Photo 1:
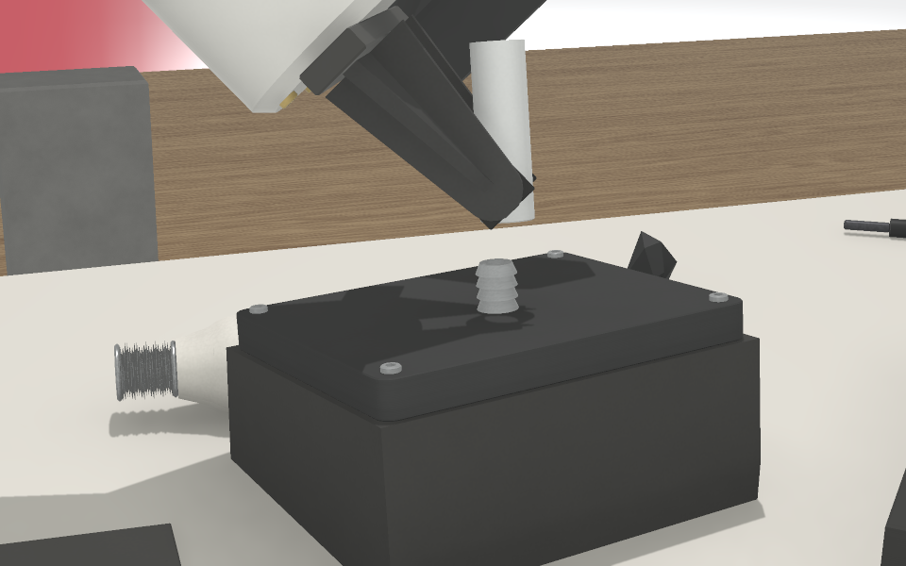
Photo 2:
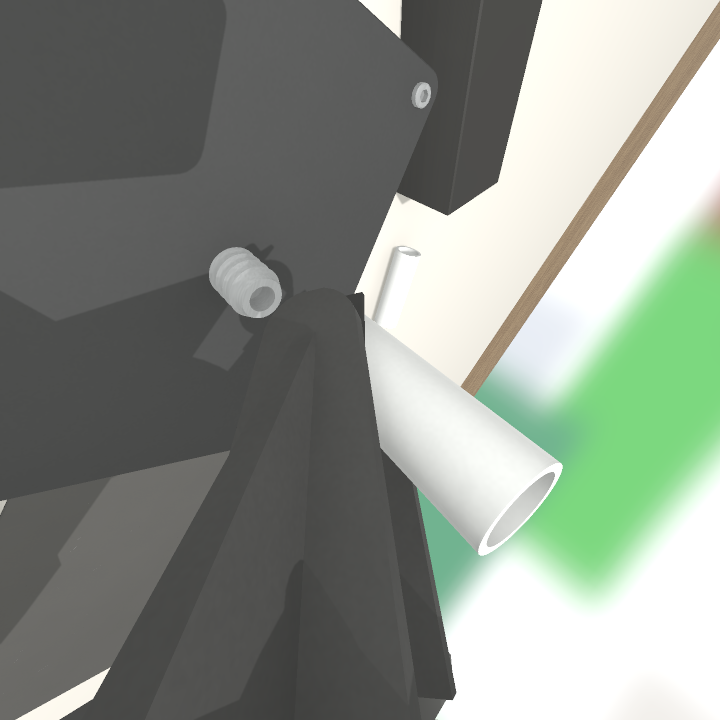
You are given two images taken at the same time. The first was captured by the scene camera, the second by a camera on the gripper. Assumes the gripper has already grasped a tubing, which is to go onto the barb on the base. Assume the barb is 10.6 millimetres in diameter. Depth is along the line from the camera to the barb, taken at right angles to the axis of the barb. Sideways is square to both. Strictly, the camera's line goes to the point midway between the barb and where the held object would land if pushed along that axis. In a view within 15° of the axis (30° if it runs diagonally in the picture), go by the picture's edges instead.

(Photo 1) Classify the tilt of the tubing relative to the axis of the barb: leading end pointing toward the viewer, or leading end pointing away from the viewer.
toward
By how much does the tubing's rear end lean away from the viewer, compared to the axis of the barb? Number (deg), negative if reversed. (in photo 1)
6
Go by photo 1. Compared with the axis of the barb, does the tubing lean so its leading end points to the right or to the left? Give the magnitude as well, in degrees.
right, 1°
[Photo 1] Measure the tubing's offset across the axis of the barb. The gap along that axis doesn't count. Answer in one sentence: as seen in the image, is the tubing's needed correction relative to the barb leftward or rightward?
Its needed correction is leftward.
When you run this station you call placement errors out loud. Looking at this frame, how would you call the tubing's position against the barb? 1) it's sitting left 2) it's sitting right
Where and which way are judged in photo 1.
2
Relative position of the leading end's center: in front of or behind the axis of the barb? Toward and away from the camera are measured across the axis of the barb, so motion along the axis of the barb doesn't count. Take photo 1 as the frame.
in front
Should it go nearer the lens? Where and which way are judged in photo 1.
No
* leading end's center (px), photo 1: (507, 220)
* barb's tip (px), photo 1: (495, 262)
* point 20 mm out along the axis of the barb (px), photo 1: (491, 184)
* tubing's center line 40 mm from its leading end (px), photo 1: (497, 58)
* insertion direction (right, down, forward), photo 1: [0.05, 0.97, 0.23]
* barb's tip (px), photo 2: (262, 299)
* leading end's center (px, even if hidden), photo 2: (319, 326)
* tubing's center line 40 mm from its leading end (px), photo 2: (492, 483)
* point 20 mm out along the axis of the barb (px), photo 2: (322, 356)
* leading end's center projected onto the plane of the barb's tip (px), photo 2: (287, 298)
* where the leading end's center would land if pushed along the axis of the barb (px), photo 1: (509, 265)
